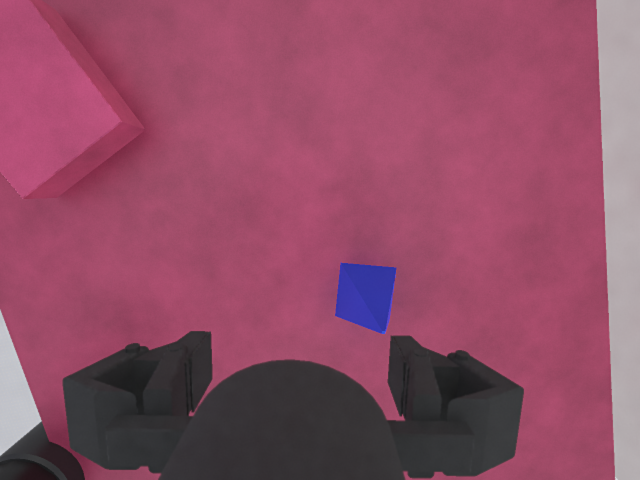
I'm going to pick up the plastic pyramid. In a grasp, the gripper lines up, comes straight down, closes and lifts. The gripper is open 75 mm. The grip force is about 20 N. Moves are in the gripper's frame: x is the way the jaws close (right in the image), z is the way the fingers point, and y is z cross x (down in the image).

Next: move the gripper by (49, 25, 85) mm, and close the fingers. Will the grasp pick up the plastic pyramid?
Yes.

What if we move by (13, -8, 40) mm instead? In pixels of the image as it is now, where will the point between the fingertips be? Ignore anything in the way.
(329, 304)

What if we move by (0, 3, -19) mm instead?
(297, 390)

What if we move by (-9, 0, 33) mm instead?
(286, 324)

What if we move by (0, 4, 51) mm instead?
(305, 317)
